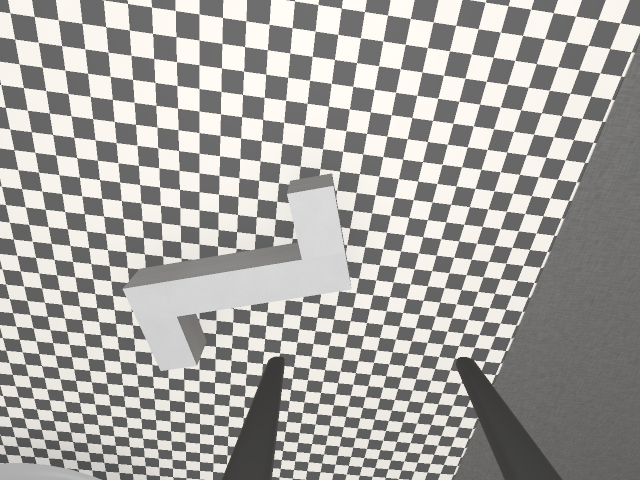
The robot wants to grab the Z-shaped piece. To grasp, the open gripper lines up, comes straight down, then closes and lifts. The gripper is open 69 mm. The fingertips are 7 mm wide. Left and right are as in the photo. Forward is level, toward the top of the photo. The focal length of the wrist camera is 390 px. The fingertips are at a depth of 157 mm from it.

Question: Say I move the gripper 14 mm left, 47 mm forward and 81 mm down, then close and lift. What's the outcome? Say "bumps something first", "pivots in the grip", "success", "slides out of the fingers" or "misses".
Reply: success
